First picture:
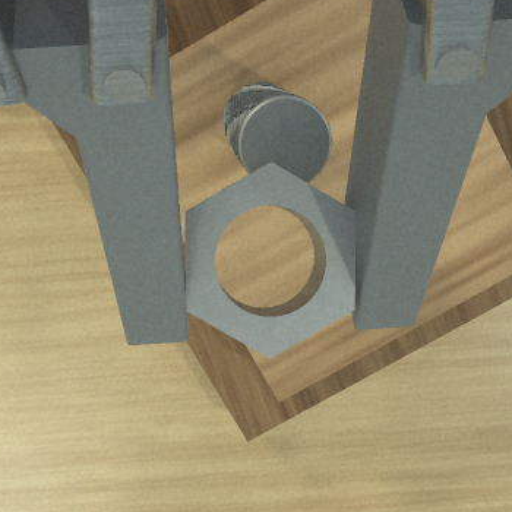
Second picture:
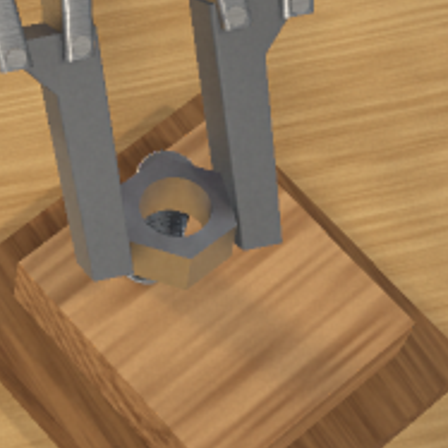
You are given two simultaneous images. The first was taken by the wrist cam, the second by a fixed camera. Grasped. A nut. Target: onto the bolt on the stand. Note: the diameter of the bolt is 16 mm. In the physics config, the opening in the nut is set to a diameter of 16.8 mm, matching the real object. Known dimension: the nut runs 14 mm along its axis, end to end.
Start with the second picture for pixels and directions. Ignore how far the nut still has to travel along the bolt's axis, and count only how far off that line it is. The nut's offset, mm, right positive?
5 mm
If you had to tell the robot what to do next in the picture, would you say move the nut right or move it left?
I'd say move it left.
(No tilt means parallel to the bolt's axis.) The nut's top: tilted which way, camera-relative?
Away from the camera.
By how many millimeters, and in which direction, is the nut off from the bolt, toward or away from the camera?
18 mm toward the camera
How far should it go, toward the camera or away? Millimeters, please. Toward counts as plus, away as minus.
-18 mm
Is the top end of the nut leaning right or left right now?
Left
